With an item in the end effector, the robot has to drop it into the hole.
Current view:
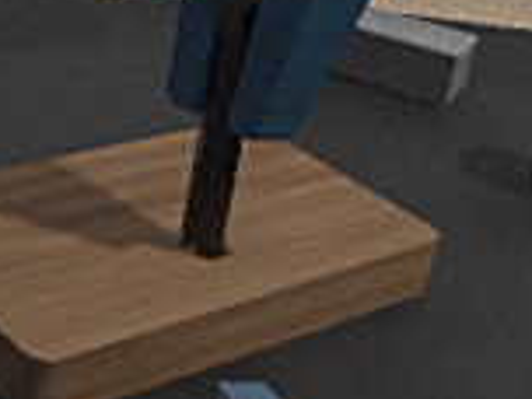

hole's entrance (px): (204,245)
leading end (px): (201,240)
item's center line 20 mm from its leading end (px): (221,128)
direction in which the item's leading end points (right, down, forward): [-0.10, 0.89, 0.45]
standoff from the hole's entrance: 1.7 mm
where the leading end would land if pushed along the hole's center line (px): (199,248)

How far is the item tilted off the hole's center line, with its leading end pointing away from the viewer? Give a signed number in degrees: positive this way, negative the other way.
-1

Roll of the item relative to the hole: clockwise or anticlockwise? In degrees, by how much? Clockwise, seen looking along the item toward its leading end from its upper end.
Can't tell exactly from this view: somewhere between 27° clockwise and 10° anticlockwise. I'd look again from closer, or from another side.
